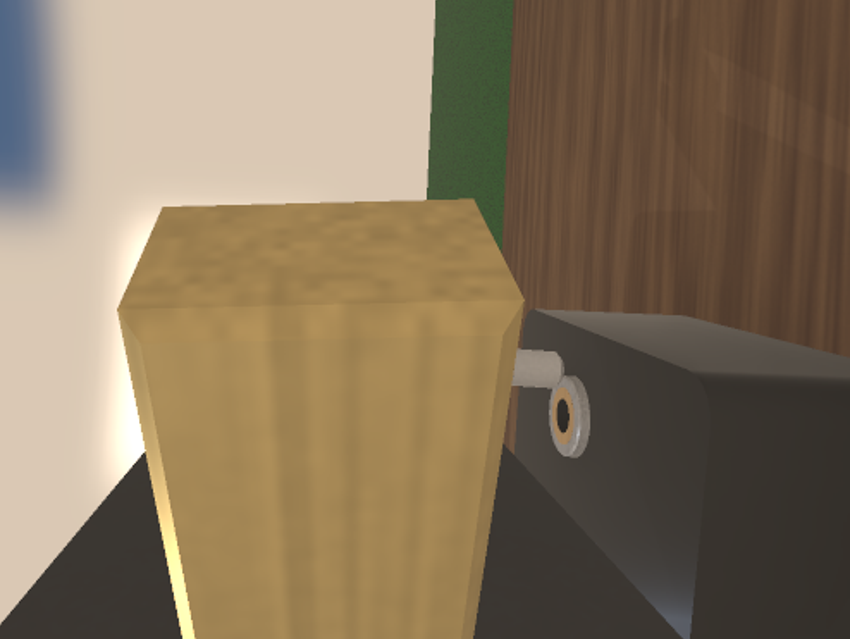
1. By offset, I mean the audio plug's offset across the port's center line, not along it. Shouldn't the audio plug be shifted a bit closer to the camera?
No

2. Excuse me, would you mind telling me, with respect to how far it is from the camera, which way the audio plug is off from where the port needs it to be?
Too near the camera

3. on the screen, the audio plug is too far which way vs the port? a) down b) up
b

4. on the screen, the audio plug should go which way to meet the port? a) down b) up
a

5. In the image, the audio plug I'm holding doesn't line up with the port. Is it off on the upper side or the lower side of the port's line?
upper
